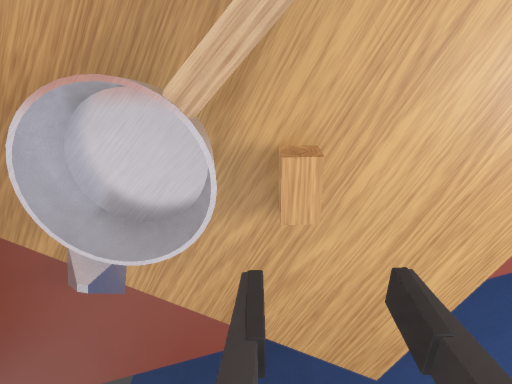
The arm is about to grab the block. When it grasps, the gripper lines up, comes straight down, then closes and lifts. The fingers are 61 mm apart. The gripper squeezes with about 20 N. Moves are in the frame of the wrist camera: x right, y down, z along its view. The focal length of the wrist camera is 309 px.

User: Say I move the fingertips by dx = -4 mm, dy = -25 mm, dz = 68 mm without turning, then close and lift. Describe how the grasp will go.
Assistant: The fingers miss it, and close on air.
